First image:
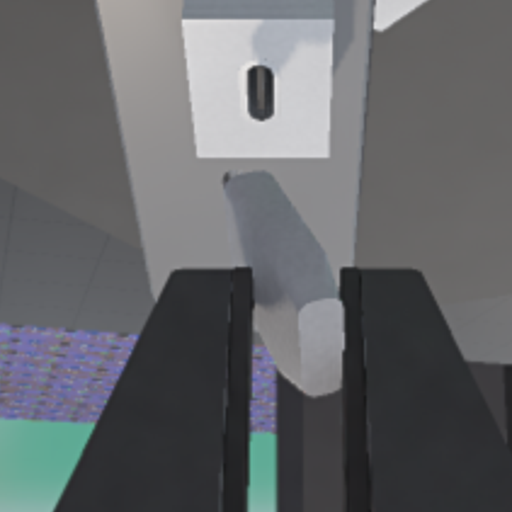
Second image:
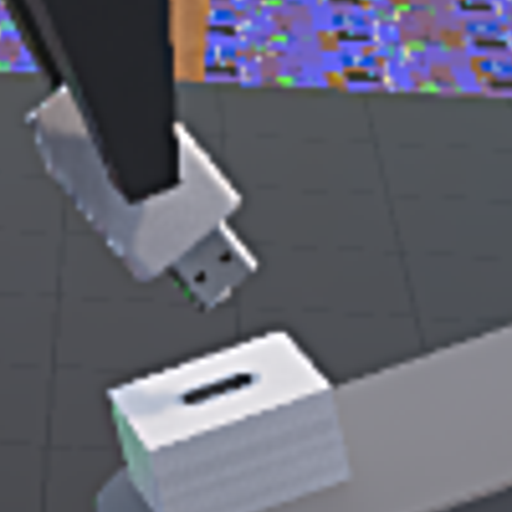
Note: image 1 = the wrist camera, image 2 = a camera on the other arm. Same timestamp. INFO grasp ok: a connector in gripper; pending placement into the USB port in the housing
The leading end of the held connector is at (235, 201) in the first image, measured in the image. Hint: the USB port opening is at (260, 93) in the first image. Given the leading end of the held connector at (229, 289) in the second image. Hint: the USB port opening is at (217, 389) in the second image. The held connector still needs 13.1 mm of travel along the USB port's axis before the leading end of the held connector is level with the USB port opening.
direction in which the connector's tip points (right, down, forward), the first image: [-0.31, -0.54, 0.78]
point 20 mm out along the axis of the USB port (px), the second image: (179, 237)
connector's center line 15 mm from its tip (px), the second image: (146, 187)
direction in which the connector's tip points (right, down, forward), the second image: [0.64, 0.77, 0.08]
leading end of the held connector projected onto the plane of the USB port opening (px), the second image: (253, 388)
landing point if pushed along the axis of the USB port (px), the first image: (238, 115)
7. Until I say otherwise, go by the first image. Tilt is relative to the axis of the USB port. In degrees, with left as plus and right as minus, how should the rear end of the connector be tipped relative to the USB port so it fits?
+17°
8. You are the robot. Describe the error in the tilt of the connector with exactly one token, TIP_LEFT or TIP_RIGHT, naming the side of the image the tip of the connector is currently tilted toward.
TIP_LEFT
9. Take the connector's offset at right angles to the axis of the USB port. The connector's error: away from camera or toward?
Away from the camera.
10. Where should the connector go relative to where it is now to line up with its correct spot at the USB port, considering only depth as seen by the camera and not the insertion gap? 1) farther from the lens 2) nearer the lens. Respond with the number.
2
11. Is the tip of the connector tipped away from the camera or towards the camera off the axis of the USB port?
away
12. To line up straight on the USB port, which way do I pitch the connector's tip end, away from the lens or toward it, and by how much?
Toward the lens, 24°
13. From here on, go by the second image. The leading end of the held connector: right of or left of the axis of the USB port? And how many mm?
4 mm right
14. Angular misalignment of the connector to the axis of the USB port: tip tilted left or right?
right
